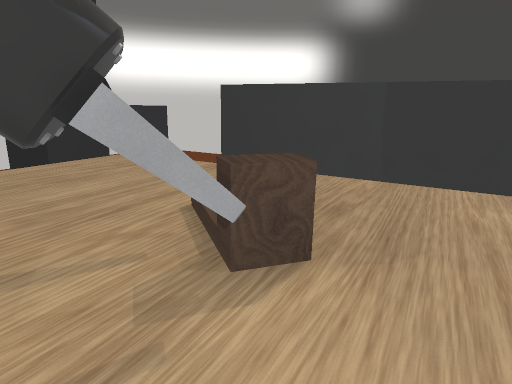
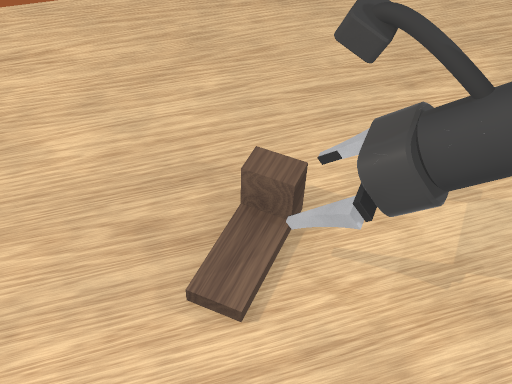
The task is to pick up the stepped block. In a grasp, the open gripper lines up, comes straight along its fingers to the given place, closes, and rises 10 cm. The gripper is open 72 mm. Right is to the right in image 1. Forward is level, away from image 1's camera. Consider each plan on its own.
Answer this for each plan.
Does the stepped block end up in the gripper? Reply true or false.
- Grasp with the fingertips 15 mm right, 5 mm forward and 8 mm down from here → true
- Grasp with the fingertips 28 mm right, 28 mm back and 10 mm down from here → false
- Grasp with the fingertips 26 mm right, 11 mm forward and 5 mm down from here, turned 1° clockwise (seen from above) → true
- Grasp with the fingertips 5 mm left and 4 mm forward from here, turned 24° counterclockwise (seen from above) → false
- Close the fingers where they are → false
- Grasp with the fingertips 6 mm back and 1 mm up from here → false
